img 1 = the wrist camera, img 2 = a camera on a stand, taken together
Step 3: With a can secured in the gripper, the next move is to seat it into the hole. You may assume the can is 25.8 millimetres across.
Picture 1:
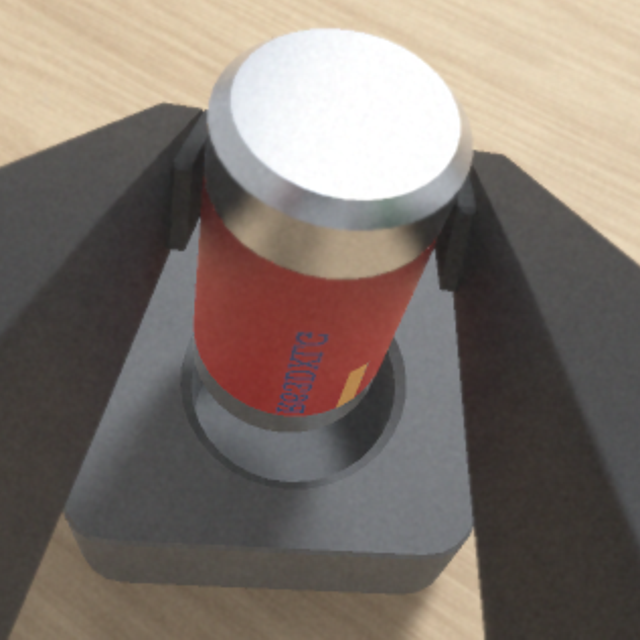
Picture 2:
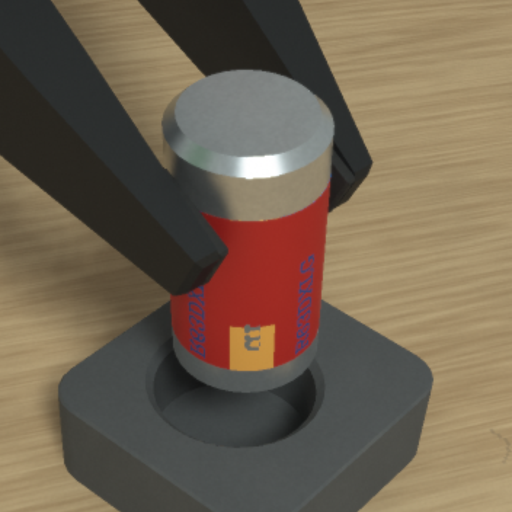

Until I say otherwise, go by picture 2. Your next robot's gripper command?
Swing the can's upper end 2.4° right and 2.5° to the far side, pivoting on its lower end. Then slide it straight in.

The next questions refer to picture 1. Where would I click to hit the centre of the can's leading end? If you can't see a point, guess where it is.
(285, 347)

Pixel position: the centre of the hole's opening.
(295, 373)

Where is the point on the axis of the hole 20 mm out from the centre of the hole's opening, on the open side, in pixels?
(305, 303)

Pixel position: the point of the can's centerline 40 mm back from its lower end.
(331, 166)

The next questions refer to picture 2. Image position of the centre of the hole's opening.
(235, 381)

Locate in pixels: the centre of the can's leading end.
(245, 347)

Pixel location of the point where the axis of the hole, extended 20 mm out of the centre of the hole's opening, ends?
(241, 297)

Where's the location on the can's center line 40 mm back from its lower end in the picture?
(247, 162)

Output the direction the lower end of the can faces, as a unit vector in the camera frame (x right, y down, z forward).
[-0.04, 0.61, 0.79]

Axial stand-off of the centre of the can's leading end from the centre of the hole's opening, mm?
7.4 mm

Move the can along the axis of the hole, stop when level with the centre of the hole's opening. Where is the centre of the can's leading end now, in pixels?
(243, 377)

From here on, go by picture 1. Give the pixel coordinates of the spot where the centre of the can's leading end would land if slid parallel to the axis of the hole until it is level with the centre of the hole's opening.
(282, 371)

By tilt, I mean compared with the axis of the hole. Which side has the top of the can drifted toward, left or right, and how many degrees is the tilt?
Right, 3.4°

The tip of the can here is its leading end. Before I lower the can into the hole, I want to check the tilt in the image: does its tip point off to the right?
No
